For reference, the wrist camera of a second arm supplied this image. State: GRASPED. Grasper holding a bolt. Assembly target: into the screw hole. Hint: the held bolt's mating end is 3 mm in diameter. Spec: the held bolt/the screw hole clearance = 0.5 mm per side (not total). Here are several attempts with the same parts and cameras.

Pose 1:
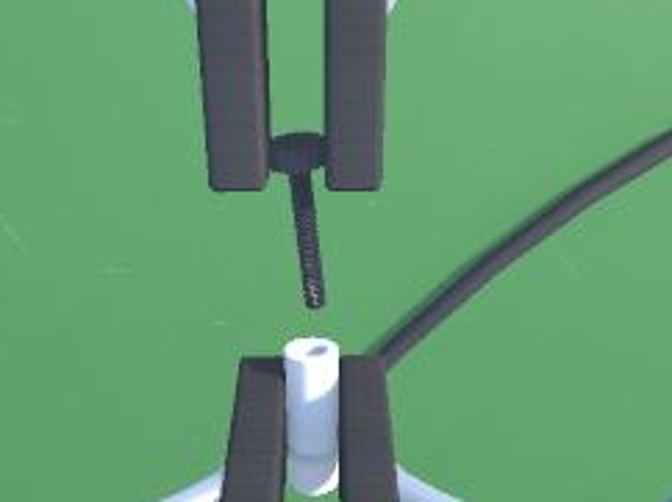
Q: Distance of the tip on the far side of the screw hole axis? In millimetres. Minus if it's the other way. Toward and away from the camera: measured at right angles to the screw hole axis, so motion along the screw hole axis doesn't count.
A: +1.2
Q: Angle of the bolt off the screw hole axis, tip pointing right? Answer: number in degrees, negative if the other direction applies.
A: +5
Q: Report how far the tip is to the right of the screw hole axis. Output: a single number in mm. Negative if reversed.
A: +0.7
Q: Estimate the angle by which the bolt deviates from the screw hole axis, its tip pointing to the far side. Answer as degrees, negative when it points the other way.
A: +7
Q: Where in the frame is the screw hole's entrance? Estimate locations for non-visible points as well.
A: (311, 349)
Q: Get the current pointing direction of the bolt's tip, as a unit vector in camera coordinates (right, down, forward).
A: [0.10, 0.84, 0.53]

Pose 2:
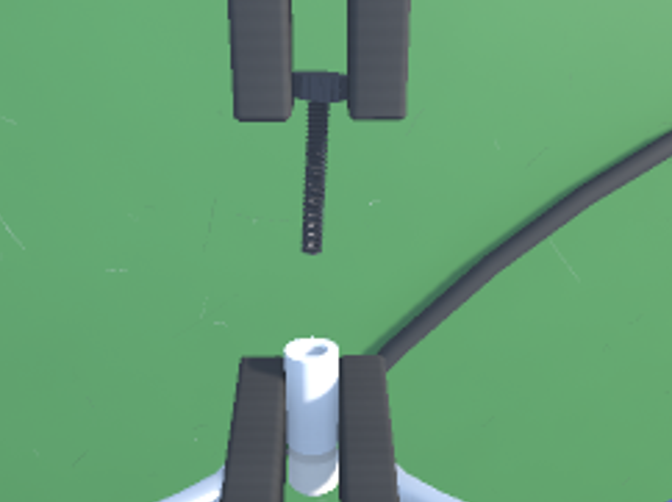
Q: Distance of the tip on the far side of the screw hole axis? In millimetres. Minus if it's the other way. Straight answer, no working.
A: +3.7
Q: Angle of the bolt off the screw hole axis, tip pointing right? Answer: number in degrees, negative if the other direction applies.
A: -4
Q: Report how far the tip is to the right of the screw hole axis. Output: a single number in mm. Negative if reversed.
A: +0.2
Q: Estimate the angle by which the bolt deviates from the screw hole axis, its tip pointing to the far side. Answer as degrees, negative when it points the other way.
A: 0
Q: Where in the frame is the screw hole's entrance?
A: (311, 349)
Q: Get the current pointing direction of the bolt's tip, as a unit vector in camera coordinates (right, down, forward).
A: [-0.05, 0.90, 0.43]

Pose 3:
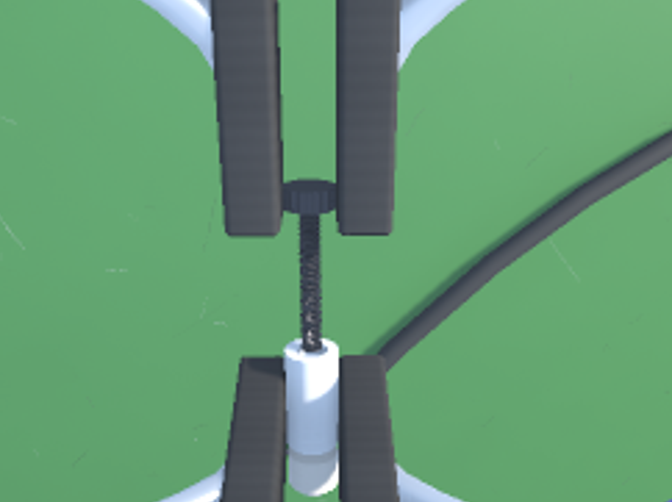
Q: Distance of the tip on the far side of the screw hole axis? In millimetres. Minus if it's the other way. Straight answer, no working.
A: 0.0
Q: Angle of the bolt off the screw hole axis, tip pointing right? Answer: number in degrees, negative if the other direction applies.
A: 0
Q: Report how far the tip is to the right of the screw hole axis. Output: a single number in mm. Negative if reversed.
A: 0.0
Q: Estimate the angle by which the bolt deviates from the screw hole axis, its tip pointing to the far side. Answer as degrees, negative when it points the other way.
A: 0
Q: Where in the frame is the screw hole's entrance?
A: (311, 349)
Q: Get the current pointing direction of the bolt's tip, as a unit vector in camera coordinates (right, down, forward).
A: [0.01, 0.91, 0.42]

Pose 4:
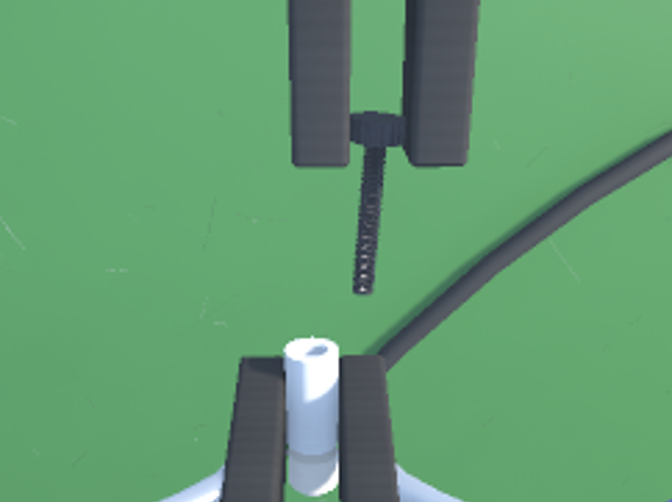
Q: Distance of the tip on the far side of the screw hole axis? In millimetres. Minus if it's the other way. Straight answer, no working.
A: +0.2
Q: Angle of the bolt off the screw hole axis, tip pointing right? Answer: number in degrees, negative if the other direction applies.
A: -4
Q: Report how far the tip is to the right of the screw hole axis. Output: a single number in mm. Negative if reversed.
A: +7.0
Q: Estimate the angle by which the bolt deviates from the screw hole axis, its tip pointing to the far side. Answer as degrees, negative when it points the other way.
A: +2
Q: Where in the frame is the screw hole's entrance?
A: (311, 349)
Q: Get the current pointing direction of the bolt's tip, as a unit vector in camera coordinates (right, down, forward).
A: [-0.05, 0.89, 0.45]

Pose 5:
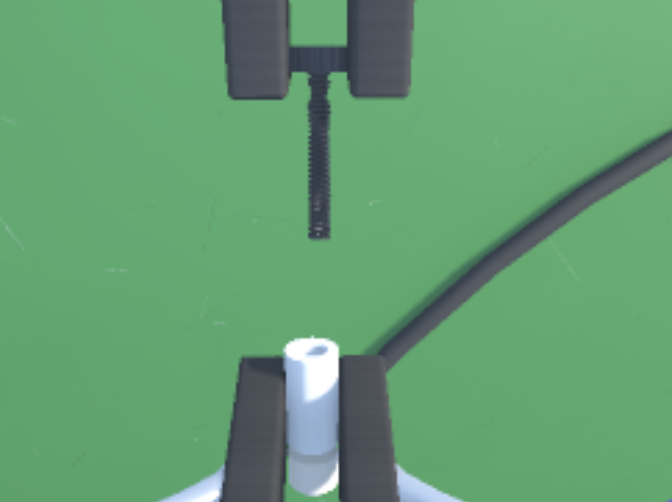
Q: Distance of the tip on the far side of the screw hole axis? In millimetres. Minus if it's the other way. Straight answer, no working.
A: -1.0
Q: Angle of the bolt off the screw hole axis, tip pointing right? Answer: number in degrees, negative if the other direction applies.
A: 0
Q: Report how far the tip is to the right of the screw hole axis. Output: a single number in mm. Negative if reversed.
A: +1.3
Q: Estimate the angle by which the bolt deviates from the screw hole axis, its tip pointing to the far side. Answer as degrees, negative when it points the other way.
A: -4
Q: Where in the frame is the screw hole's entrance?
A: (311, 349)
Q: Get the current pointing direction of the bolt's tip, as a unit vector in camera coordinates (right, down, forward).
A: [0.00, 0.93, 0.36]

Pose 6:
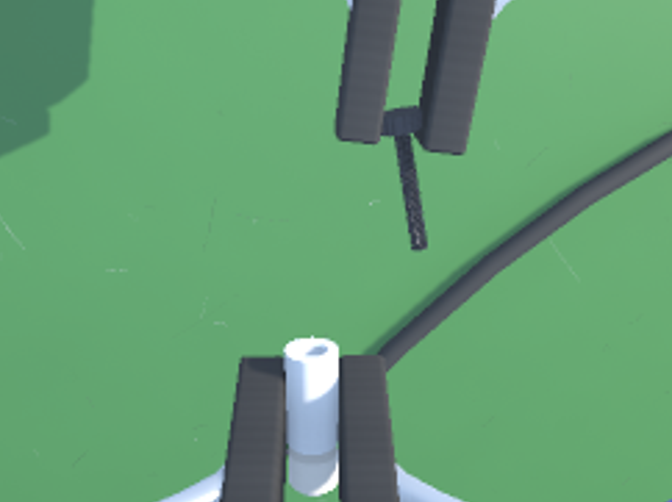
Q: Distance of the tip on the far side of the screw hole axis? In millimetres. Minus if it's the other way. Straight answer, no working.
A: +28.5
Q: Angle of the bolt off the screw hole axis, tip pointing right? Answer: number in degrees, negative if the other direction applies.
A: +11
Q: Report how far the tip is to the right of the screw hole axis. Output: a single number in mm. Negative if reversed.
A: +16.3
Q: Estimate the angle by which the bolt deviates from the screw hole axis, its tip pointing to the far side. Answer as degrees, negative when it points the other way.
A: +3
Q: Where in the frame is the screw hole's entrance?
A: (311, 349)
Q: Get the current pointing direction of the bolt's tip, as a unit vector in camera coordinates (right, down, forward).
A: [0.20, 0.87, 0.44]

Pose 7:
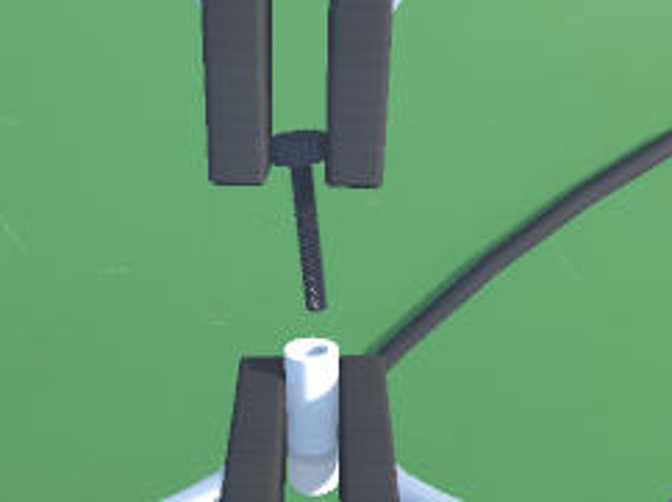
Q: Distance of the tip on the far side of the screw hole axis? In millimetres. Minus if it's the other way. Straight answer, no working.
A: -0.9
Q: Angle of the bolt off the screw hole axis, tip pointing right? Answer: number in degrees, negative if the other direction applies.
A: +5
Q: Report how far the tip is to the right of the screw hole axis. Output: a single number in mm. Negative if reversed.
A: +0.8
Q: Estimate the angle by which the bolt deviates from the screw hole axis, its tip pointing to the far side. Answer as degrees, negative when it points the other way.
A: +1
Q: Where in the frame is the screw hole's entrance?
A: (311, 349)
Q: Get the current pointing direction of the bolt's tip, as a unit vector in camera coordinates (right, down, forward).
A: [0.10, 0.89, 0.44]
